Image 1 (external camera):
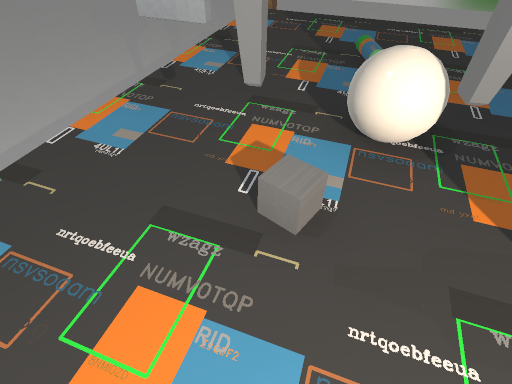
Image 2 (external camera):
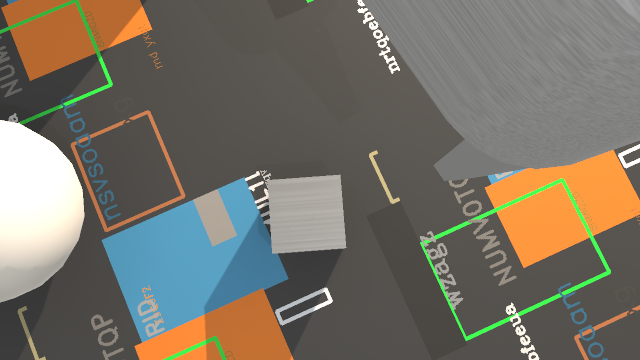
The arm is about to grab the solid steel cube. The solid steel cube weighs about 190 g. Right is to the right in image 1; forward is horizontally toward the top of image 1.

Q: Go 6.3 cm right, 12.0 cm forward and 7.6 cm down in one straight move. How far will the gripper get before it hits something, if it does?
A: About 12.6 cm
